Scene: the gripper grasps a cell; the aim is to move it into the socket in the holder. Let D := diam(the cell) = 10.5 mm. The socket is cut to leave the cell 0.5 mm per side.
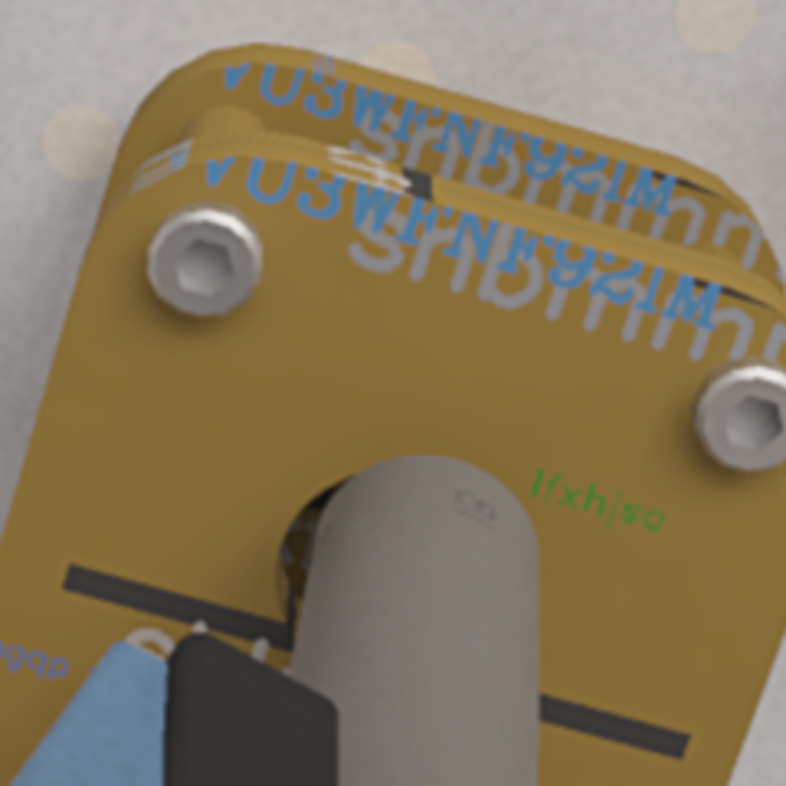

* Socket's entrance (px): x=393, y=578
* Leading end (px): x=426, y=553
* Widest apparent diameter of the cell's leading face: 216 px
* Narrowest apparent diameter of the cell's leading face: 193 px
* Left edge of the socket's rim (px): x=275, y=583
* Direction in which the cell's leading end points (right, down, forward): [0.09, -0.23, 0.97]
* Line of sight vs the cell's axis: 30°
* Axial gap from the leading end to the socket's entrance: 2.2 mm
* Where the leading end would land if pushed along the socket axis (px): x=425, y=530

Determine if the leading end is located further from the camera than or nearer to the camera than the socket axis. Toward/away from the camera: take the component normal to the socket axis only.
Nearer

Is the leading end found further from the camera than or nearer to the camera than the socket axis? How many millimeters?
Nearer, 2.5 mm

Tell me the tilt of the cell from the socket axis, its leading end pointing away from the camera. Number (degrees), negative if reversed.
-1

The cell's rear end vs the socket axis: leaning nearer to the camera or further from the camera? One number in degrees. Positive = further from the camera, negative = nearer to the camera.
+1

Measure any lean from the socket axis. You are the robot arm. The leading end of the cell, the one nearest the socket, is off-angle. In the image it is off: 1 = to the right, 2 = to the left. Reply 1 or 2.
1
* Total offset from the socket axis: 2.9 mm
